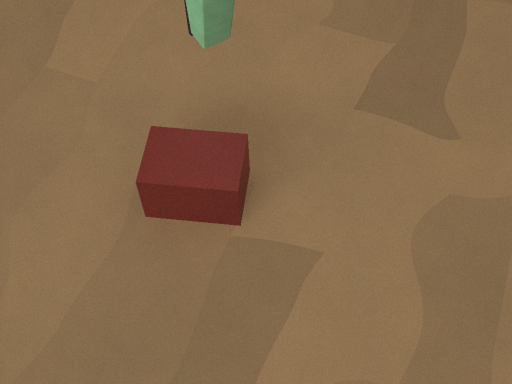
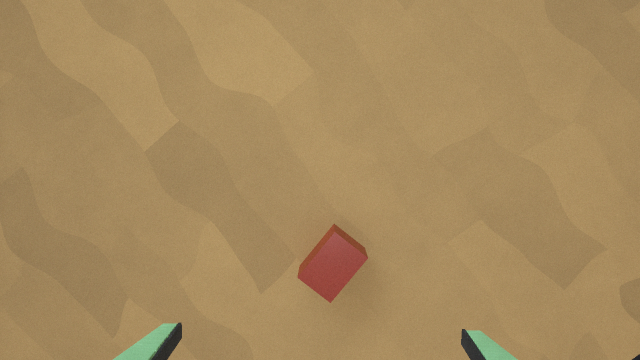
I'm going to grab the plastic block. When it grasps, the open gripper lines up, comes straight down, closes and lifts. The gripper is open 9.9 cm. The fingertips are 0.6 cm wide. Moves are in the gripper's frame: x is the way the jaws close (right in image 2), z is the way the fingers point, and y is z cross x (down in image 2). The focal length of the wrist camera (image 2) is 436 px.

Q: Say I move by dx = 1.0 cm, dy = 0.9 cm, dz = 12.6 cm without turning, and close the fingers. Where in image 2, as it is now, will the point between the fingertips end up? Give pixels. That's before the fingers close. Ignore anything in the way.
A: (338, 254)

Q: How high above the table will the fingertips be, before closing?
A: 1.0 cm

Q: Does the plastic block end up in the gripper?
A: Yes

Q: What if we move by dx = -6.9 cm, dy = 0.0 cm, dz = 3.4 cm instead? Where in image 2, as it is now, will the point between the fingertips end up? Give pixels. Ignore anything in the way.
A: (162, 292)

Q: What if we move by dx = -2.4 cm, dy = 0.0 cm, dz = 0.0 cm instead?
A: (254, 331)

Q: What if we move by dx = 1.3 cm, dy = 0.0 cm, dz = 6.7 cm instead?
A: (347, 271)

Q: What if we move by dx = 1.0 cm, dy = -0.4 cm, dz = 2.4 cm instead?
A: (345, 295)
